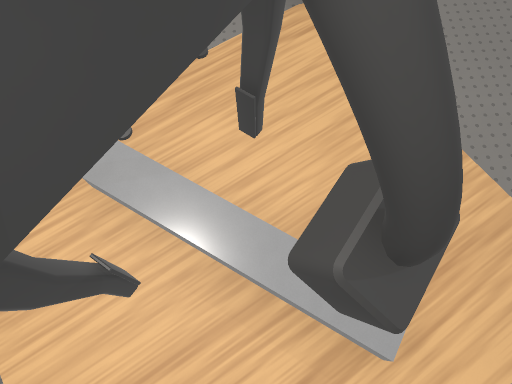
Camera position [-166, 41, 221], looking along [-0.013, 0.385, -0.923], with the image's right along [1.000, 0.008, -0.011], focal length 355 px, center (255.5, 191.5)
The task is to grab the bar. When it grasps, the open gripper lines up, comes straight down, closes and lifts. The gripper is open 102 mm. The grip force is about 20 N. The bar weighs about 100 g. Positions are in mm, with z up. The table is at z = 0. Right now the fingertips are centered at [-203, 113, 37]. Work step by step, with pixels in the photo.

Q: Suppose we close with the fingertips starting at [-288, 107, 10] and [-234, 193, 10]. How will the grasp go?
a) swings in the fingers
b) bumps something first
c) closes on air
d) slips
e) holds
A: Open fingertips: [66, 224] and [166, 108]
Their height above the table: 10 mm
Way in: clear.
The fingers overlap it by 7 mm from their tips.
Width at the pads: 32 mm
Once gripped, the pads press on it head-on.
Weight: about 100 g
Center of mass: [236, 239], 95 mm horizontally from the middle of where it's gripped
The pads can hold that.
Answer: e
